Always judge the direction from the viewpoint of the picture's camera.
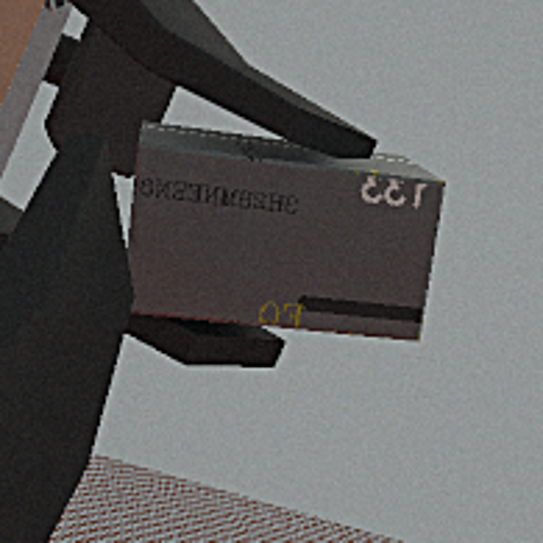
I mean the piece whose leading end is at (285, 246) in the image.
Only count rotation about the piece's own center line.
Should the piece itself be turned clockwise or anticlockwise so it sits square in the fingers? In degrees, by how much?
16° clockwise
